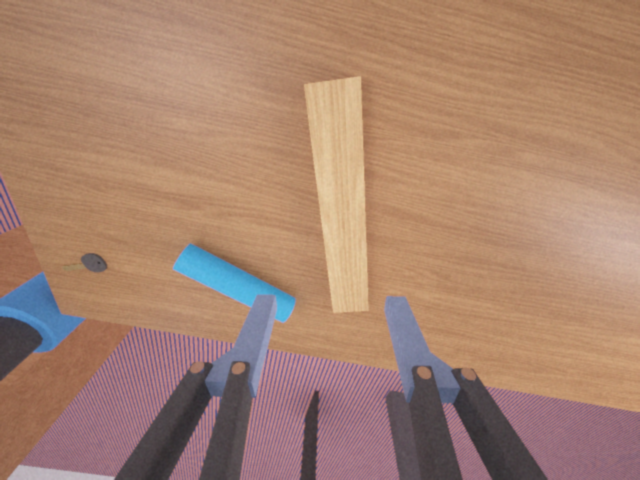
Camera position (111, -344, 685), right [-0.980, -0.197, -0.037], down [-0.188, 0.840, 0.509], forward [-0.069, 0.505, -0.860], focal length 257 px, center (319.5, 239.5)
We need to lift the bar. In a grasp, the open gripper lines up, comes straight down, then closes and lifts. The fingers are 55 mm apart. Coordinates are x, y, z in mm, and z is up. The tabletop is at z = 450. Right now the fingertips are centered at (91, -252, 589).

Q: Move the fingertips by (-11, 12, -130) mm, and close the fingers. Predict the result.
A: It's held firmly, and lifts cleanly.

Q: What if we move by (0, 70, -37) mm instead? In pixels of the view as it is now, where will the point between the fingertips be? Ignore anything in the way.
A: (310, 332)

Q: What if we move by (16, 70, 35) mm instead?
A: (271, 441)

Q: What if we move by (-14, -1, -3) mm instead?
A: (356, 300)

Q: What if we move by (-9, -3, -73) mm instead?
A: (343, 232)

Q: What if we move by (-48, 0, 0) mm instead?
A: (420, 318)

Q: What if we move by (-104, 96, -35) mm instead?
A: (426, 376)

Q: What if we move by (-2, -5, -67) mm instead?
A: (334, 231)

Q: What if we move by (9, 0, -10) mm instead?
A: (314, 287)
